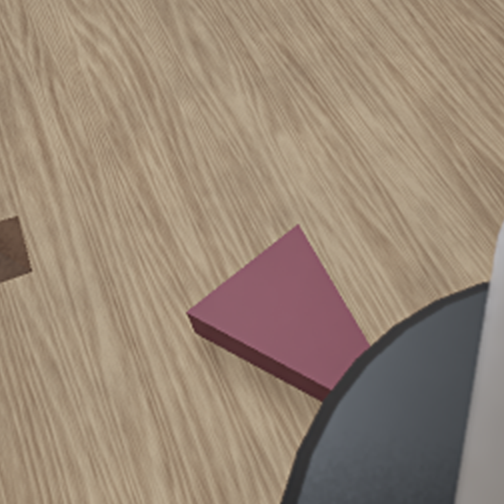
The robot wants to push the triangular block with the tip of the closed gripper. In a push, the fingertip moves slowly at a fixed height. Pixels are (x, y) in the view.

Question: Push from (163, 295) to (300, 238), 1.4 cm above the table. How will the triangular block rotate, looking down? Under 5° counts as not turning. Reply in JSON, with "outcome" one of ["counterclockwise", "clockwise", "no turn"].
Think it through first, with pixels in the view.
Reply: In the view, it goes mostly right.
The center of mass is at (299, 329).
The push's line passes above the center of mass.
Pushing right, above the center of mass, turns it clockwise.
Answer: {"outcome": "clockwise"}
